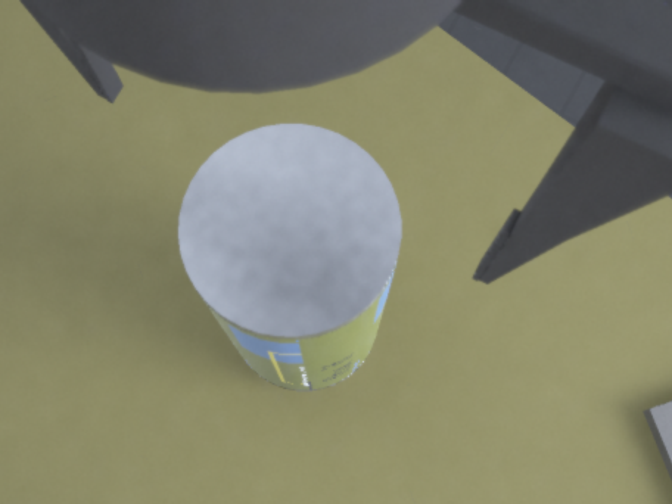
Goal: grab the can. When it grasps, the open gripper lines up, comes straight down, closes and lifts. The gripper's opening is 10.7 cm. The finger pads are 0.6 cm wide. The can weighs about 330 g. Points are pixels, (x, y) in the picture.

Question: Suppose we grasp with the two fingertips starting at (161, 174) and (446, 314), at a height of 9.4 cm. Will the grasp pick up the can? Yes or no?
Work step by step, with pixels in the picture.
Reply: Way in: clear.
The fingers overlap it by 2.8 cm from their tips.
Width at the pads: 6.5 cm
Once gripped, the pads press on it about 5° from head-on.
Weight: about 330 g
Center of mass: (299, 283), 0.5 cm horizontally from the middle of where it's gripped
The pads can hold that.
Answer: Yes
